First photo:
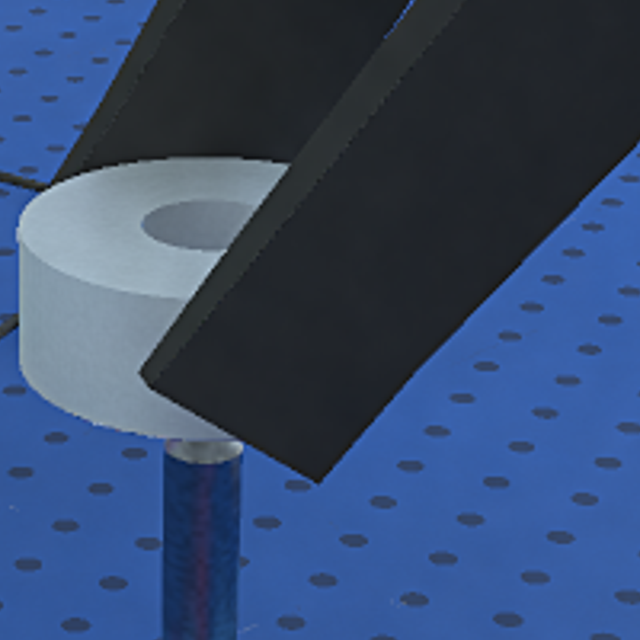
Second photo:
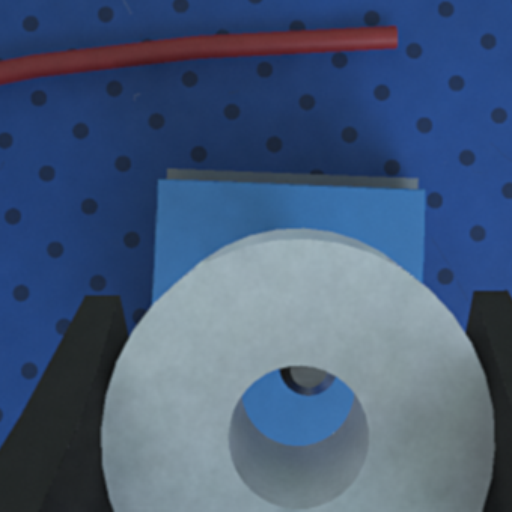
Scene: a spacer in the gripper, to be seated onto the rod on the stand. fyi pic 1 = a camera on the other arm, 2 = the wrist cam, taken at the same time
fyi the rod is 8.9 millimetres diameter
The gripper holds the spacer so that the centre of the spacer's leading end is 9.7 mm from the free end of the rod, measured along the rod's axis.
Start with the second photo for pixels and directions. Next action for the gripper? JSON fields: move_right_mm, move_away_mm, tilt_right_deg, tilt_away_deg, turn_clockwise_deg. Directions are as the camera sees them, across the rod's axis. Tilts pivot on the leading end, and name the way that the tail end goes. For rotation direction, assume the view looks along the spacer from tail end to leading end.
{"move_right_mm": 1.6, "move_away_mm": 0.4, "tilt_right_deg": 0, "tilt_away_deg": 0, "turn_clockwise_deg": 0}

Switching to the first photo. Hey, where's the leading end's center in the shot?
(206, 360)

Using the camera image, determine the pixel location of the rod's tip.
(203, 432)

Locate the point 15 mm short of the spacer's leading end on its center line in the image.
(209, 237)

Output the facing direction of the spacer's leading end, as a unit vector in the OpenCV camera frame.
[0.04, 0.91, 0.41]

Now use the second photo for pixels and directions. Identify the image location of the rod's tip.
(308, 368)

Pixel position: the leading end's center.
(297, 387)

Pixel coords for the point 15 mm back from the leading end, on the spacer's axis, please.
(298, 431)

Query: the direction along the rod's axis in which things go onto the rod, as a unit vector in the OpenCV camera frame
[-0.01, 0.05, 1.00]

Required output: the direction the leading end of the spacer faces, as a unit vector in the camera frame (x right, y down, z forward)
[-0.01, 0.05, 1.00]

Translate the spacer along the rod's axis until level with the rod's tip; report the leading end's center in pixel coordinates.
(297, 366)

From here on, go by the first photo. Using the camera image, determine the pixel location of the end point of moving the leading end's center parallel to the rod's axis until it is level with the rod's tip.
(205, 438)
